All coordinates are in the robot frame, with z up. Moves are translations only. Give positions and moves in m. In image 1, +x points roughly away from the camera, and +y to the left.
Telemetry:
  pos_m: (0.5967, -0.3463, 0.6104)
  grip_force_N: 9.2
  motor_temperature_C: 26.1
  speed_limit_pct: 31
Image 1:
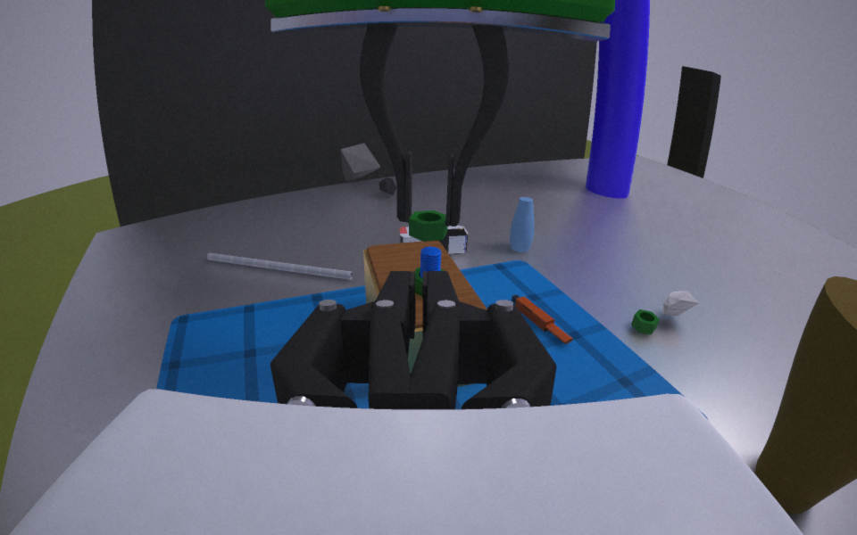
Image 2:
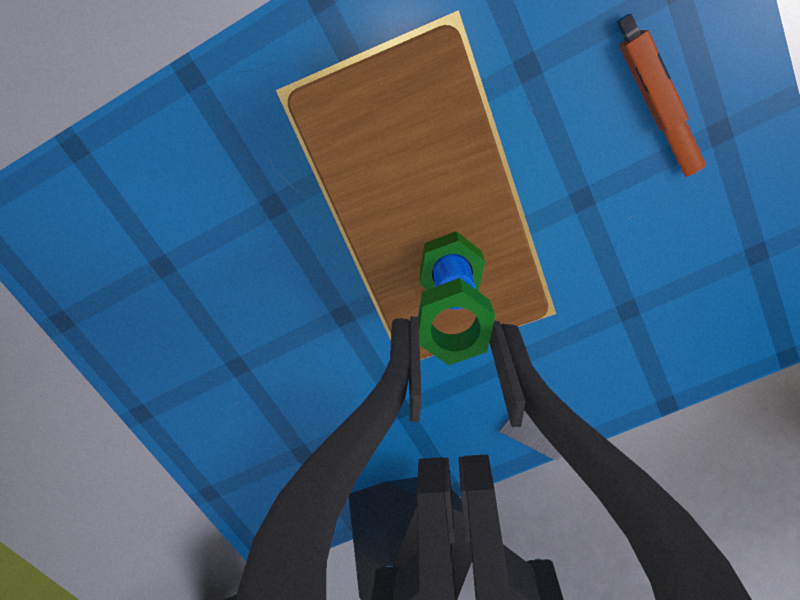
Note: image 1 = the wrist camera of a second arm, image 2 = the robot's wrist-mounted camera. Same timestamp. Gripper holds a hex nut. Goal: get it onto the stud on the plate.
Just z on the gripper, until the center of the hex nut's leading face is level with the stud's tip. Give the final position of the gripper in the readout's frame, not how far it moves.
(0.5967, -0.3463, 0.6014)
